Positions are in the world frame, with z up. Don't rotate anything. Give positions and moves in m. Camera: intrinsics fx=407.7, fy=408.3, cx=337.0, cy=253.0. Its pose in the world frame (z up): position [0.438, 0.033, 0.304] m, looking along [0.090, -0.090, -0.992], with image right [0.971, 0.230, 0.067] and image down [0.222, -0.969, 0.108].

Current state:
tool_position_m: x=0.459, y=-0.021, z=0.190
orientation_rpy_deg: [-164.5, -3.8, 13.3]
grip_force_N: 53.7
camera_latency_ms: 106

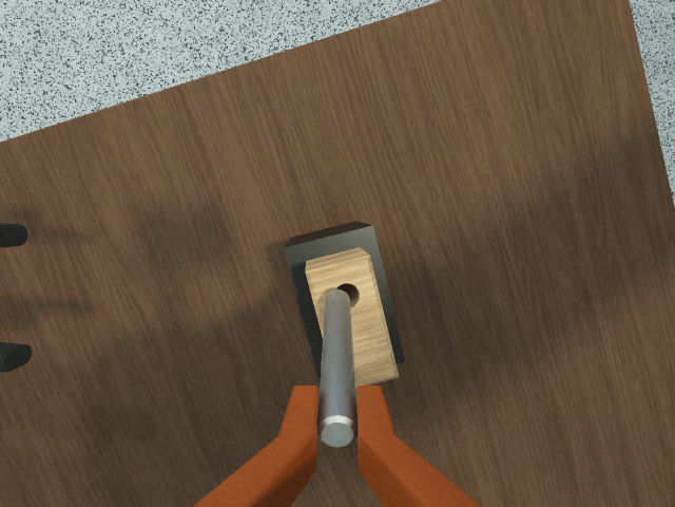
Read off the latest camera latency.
106 ms
